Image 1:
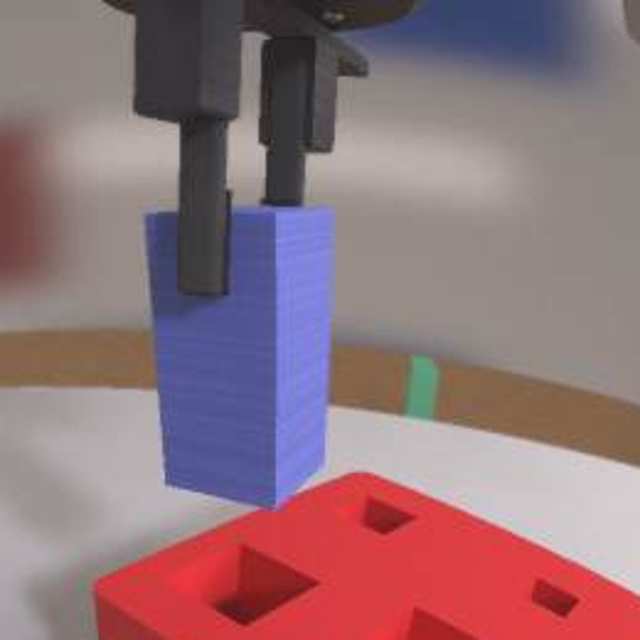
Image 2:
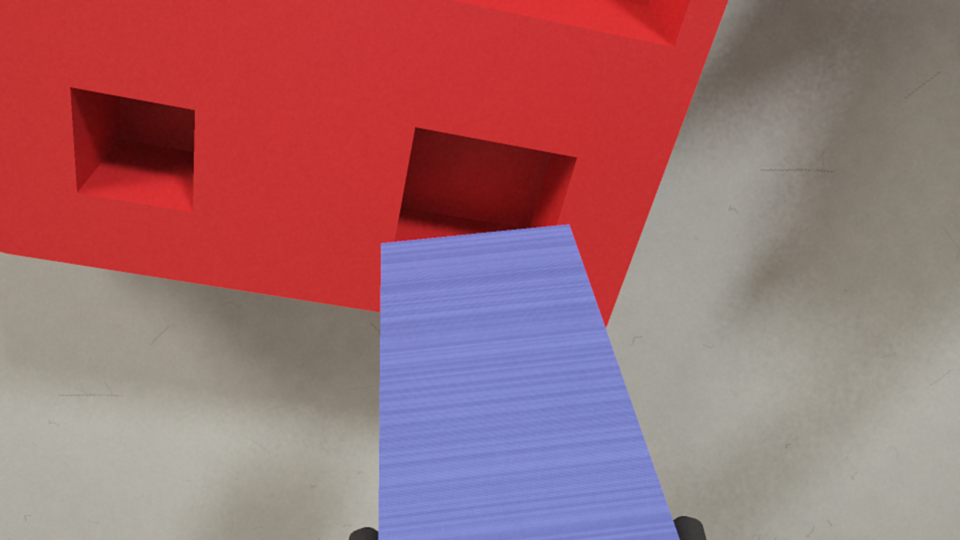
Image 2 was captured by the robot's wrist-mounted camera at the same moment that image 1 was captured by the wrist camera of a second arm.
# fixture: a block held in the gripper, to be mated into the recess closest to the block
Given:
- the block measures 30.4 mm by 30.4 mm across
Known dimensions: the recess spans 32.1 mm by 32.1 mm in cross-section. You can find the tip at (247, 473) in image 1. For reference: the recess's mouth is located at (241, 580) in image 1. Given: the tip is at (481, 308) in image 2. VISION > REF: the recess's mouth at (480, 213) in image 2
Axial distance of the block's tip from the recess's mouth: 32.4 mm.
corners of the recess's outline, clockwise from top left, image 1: (161, 578), (239, 542), (321, 583), (244, 627)
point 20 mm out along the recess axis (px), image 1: (245, 517)
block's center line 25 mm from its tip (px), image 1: (246, 382)
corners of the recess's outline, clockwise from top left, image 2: (415, 127), (577, 157), (537, 289), (390, 264)
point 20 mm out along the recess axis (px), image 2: (482, 267)
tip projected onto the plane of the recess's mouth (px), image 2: (478, 213)
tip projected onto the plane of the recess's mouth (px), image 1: (242, 579)
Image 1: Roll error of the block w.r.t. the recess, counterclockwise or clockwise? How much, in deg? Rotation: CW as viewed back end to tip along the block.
15° counterclockwise
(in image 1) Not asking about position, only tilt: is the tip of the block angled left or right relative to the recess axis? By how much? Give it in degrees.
3° right
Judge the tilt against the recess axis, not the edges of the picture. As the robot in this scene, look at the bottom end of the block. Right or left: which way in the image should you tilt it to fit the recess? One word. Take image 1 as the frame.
left
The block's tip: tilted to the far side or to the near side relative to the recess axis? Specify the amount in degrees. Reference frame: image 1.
3° to the far side
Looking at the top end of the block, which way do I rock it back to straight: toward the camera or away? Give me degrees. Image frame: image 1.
Away from the camera, 3°
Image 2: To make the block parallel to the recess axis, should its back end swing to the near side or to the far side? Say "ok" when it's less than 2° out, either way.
ok
